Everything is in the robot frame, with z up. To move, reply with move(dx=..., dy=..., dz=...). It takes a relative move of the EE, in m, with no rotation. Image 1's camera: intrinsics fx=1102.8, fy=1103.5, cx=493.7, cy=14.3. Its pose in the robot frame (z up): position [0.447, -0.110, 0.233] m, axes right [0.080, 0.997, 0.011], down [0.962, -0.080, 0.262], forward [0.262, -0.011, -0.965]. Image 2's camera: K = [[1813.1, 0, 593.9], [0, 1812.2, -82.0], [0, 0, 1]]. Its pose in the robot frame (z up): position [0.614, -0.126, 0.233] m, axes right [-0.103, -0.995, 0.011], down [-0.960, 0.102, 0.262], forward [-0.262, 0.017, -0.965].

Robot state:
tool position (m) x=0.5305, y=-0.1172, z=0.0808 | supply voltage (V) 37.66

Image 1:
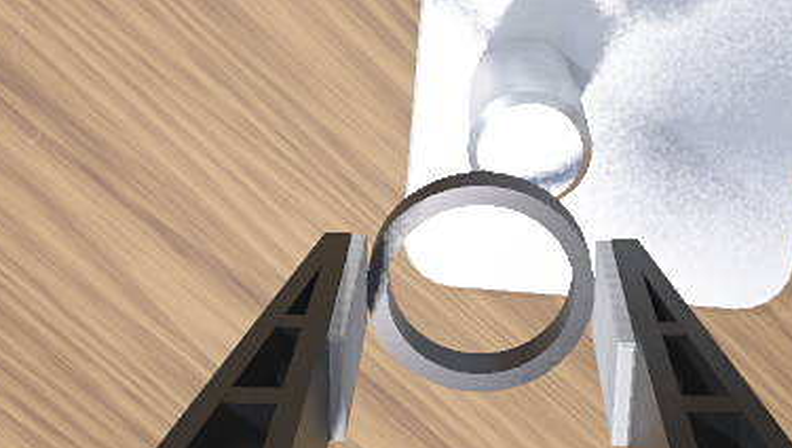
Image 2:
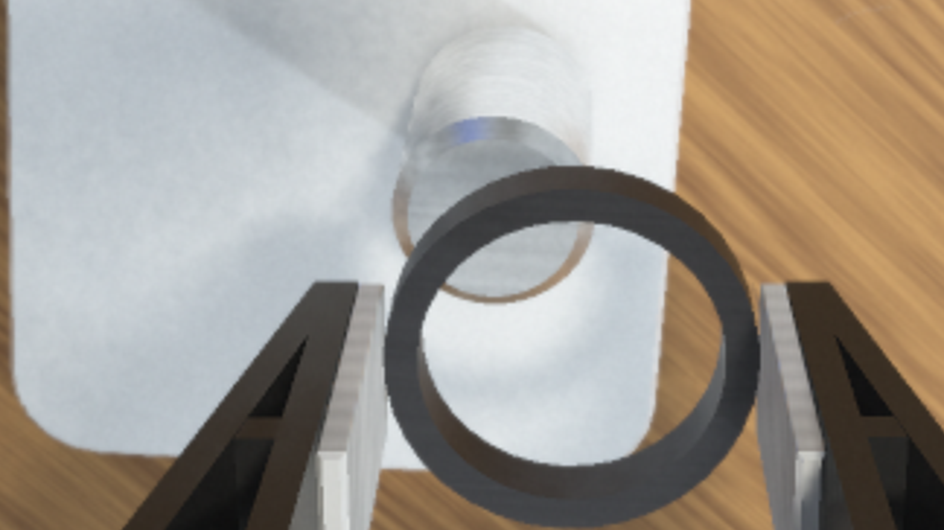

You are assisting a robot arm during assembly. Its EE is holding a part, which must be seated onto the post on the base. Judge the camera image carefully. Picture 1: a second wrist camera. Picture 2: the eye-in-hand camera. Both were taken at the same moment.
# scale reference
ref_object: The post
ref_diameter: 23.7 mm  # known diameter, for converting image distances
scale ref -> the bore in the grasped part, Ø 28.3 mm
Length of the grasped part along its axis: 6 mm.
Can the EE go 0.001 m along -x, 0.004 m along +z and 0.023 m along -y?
move(dx=-0.0010, dy=-0.0230, dz=0.0040)
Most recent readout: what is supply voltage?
37.66 V
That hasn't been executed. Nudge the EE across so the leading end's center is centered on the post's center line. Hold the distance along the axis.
move(dx=-0.0040, dy=0.0096, dz=0.0000)
